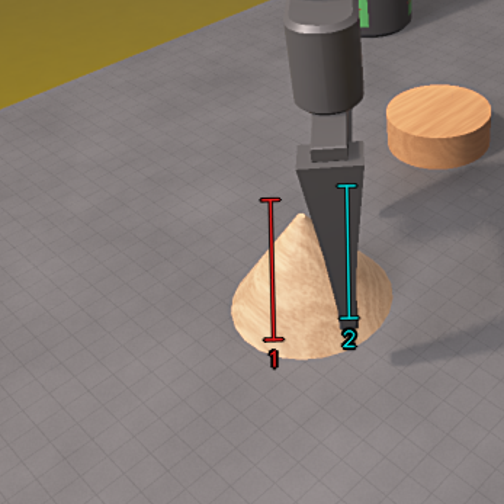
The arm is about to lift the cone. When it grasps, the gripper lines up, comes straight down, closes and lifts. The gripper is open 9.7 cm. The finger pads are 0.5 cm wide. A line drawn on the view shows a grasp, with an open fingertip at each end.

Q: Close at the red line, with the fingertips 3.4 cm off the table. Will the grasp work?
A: No.
